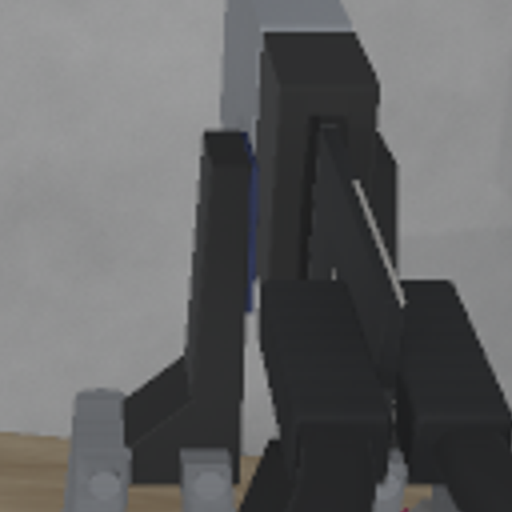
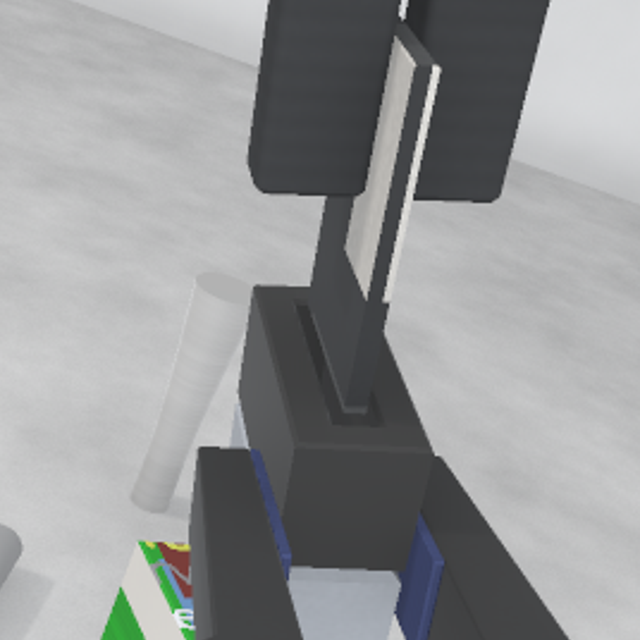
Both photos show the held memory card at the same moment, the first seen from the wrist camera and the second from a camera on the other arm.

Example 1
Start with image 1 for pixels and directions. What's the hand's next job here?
It's lined up and straight, so slide it straight in.

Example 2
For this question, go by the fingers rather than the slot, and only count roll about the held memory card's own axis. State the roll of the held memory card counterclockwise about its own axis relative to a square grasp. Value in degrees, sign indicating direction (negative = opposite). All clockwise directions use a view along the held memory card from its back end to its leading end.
0.0
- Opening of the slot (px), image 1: (321, 204)
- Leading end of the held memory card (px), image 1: (321, 204)
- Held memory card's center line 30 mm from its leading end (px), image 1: (381, 382)
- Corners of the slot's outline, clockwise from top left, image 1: (311, 116), (345, 116), (331, 287), (298, 287)
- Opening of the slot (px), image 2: (335, 357)
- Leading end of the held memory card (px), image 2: (334, 355)
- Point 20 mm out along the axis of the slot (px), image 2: (372, 163)
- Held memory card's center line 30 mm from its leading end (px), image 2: (393, 49)
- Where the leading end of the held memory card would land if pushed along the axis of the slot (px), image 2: (333, 357)
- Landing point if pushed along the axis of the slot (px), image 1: (320, 203)

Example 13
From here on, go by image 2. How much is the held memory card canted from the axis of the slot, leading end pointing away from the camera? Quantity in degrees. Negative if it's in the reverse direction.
-0.1
